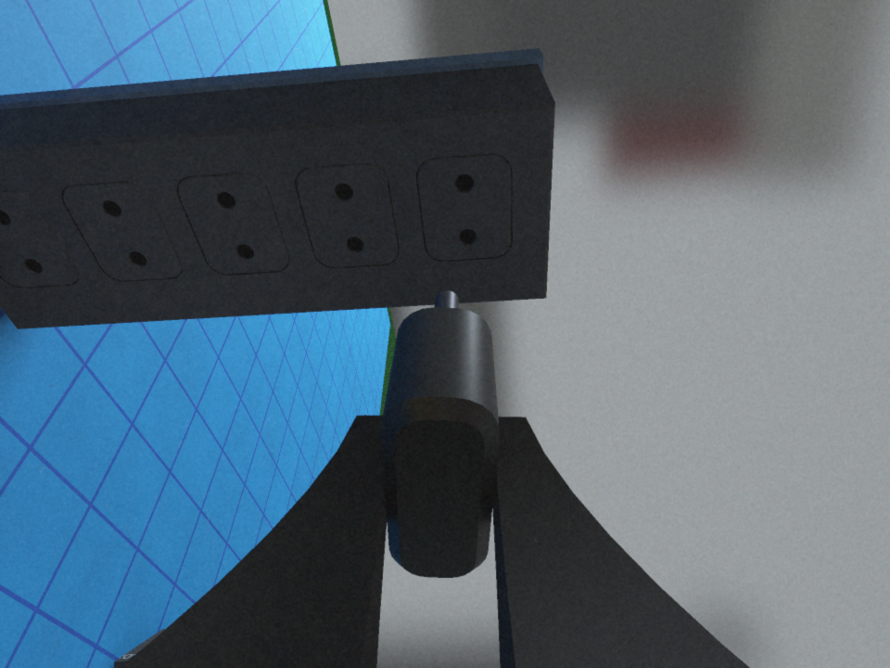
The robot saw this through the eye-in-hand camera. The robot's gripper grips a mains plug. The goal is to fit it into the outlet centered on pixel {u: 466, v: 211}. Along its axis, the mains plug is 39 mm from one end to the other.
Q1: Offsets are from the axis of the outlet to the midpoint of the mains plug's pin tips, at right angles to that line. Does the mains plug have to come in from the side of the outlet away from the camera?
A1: No
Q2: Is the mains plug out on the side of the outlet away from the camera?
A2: No
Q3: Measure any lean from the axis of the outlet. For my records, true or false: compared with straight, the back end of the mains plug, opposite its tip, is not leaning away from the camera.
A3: True
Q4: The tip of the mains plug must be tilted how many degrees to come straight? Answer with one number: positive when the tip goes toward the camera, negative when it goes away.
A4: +5.8°
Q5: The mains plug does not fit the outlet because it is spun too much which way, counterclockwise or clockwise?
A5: clockwise
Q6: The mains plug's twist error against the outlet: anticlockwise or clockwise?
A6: The twist error is clockwise.
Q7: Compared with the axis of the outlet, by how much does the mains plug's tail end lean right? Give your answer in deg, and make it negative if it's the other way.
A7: -0.7
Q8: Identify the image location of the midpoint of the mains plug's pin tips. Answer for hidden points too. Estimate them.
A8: (446, 341)
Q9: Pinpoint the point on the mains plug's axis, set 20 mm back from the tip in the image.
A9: (442, 411)
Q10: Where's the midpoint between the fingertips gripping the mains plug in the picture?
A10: (441, 427)
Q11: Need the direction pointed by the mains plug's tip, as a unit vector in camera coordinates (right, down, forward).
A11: [0.03, -0.56, 0.83]
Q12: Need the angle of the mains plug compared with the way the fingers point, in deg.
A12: 9.4
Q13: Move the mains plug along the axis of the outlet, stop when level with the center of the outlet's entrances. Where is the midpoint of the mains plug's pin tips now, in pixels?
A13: (449, 172)
